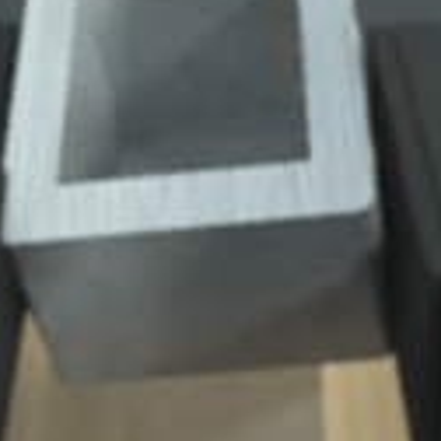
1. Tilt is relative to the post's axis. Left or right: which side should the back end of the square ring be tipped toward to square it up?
Right

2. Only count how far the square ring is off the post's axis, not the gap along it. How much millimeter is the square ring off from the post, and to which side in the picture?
1.2 mm to the right

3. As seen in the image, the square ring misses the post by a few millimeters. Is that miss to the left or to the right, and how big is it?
To the right, 1.2 mm
